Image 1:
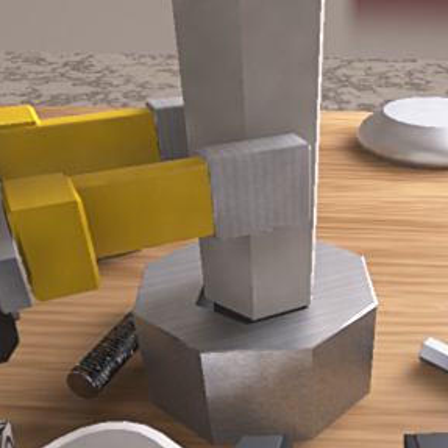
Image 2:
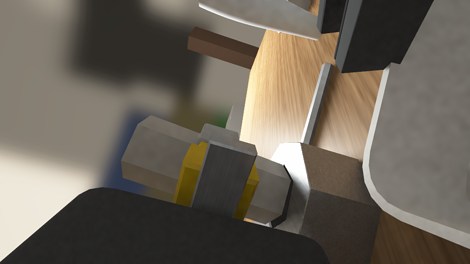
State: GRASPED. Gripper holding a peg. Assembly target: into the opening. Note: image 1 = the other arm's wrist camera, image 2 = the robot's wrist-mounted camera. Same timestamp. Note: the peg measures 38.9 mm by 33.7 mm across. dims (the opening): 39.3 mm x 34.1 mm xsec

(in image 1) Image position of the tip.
[261, 283]
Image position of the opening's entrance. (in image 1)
[255, 289]
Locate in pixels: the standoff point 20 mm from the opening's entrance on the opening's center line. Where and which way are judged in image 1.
[252, 233]
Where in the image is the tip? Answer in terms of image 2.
[274, 193]
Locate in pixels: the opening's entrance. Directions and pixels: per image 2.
[277, 196]
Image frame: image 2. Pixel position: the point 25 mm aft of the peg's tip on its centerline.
[238, 180]
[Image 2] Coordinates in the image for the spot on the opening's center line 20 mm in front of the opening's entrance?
[247, 188]
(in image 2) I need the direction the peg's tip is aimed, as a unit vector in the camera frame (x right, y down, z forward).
[0.92, 0.36, 0.14]
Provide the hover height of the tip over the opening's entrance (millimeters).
2 mm
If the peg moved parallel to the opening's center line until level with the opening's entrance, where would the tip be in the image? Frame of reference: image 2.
[276, 194]
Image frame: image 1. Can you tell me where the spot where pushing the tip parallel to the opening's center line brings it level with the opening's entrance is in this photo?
[261, 288]
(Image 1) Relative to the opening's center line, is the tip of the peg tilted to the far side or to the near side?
far side
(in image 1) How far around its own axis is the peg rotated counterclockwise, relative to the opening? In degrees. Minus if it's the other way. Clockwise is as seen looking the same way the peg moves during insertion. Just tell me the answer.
0
